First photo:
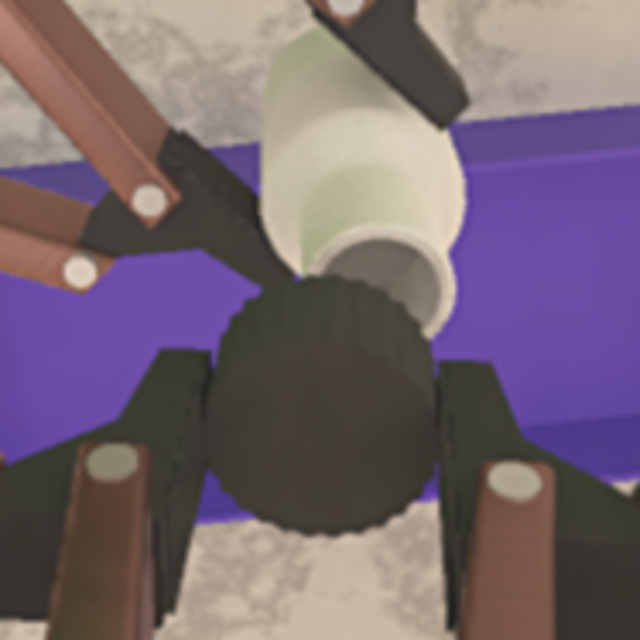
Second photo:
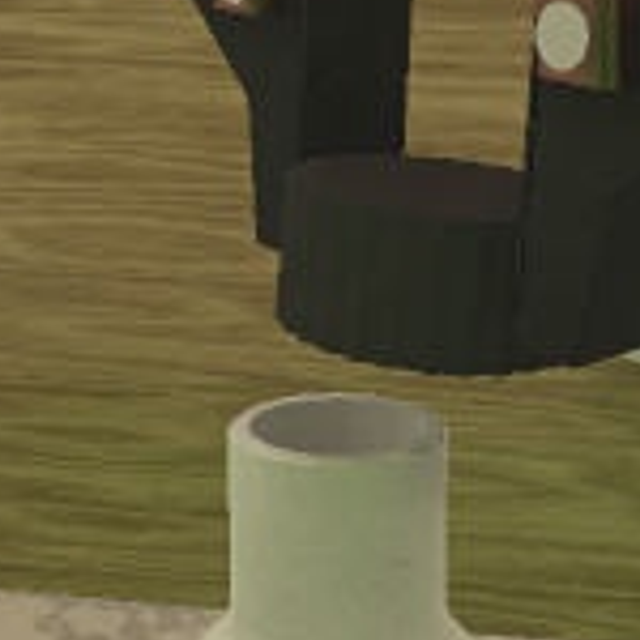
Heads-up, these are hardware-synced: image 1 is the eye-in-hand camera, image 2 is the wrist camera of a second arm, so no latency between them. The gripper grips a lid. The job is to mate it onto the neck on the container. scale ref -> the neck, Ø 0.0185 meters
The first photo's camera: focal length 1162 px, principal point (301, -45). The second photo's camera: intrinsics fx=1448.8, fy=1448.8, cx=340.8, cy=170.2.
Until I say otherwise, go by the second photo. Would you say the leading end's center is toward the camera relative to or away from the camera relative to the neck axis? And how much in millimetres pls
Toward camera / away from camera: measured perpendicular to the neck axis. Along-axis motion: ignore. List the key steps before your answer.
The second photo: leading end at (428, 325), neck at (337, 424)
The first photo: leading end at (325, 369), neck at (378, 294)
Let g be the gap along the axis, d the offset away from the second photo's camera, and s the offset to the right in the second photo
s ≈ 7.5 mm
In the second photo it looks 8.0 mm out along the axis: 0.95 g + 0.31 d - 0.01 s = 8.0
In the first photo it looks -7.4 mm across the axis (right is positive): 0.63 d - 0.78 s = -7.4
Solving: g = 9.3 mm, d = -2.5 mm
=> 2.5 mm toward
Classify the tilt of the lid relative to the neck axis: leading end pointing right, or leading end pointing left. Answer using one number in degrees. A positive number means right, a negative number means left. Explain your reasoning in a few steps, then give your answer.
Leading end at (428, 325)
10 mm back along its center line: (440, 205)
If it were straight, that would be at (429, 204)
The difference has a component of 11.1 px right
At about 12.45 px/mm, that's 11.1 / 12.45 = 0.9 mm
Its rear end leans asin(0.9 / 10) = 5° that way, so its leading end points left
=> -5
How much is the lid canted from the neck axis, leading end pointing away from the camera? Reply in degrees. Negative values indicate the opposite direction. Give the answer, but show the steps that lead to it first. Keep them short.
If it were straight, the lid would be seen about 76° from end-on
It's seen about 73° from end-on
Its rear end leans 76 - 73 = 3° toward the camera, so its leading end points away from the camera
=> 3
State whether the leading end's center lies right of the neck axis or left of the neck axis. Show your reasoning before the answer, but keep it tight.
Leading end at (428, 325), neck at (337, 424)
Gap along the axis ≈ 9.3 mm
Pushed straight on, it lands at (427, 435)
Its miss has a component of 89.5 px right
Scale that way ≈ 11.99 px/mm
Offset = 89.5 / 11.99 = 7.5 mm
=> Right
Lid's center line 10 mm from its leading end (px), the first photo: (321, 430)
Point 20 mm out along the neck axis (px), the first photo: (396, 398)
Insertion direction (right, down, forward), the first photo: [-0.03, -0.26, 0.96]
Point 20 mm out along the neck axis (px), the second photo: (337, 190)
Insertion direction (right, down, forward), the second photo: [0.00, 0.99, 0.14]
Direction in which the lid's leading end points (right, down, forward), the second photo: [-0.09, 0.98, 0.19]
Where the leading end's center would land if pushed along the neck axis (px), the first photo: (321, 323)
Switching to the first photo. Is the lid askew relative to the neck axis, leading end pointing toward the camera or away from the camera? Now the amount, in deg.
2° toward
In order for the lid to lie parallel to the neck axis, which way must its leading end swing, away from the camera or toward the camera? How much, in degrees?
2° away
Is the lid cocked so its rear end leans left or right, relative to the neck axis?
Left
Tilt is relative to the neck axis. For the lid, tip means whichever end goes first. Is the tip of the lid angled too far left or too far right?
Too far right
